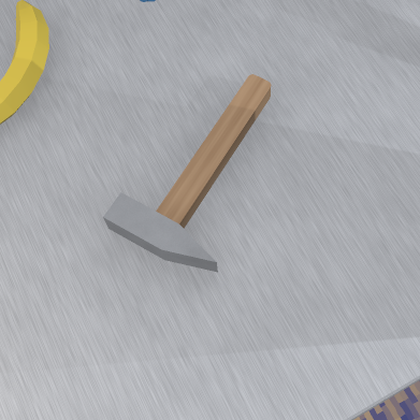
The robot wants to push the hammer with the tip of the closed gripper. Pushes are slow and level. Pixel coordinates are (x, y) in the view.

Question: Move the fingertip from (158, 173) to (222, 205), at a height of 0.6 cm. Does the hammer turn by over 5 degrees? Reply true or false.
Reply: true
